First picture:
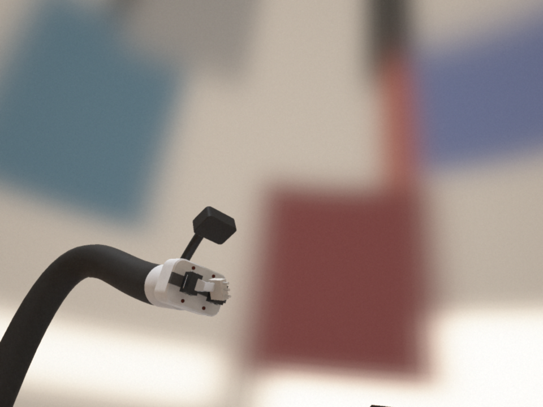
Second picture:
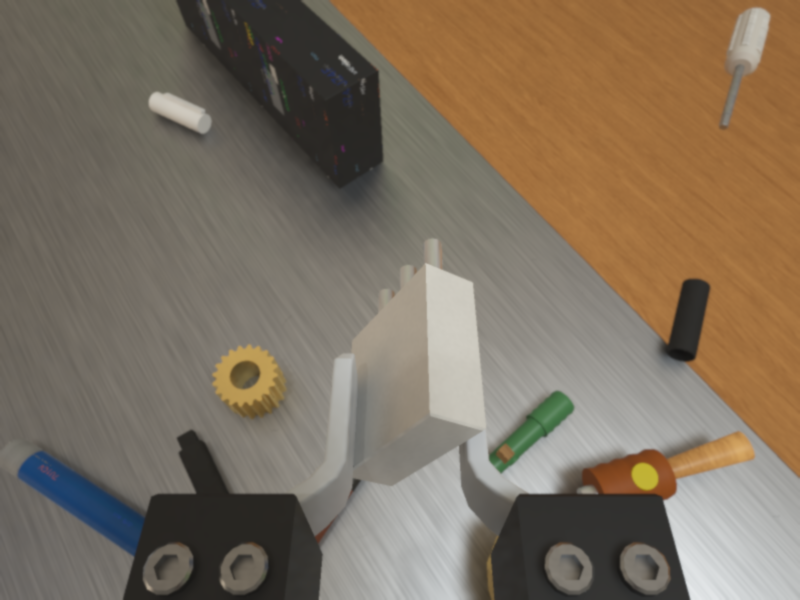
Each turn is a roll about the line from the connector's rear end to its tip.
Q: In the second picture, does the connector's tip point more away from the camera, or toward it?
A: Away
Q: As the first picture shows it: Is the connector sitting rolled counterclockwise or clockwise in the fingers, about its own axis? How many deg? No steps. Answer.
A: Counterclockwise, 31°
